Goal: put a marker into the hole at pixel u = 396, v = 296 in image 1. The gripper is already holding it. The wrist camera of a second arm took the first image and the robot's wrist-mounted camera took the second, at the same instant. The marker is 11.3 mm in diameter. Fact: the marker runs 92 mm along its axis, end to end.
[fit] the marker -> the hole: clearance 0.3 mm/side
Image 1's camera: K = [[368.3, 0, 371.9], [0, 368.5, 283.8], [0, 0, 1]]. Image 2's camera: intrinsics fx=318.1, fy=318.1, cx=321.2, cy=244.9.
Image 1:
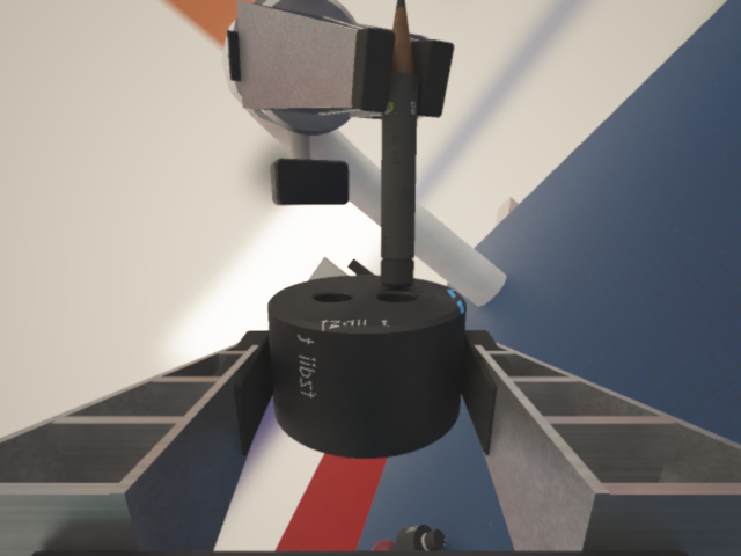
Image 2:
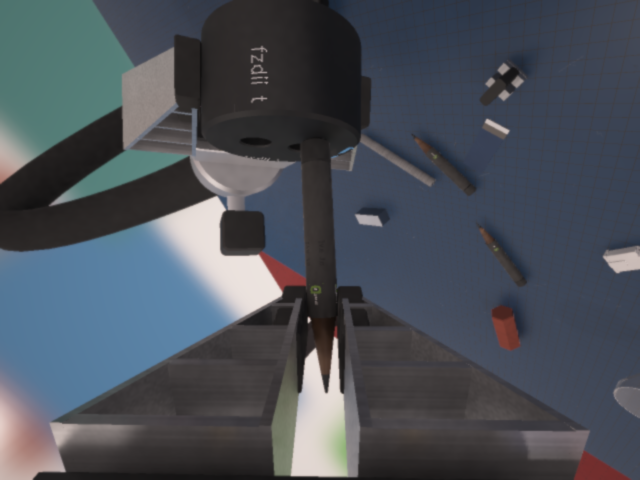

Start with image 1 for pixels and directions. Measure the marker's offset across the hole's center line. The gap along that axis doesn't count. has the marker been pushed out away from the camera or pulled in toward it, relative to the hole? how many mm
pushed out away from the camera, 11.6 mm
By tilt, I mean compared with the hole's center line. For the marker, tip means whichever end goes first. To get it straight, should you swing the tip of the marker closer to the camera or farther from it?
farther
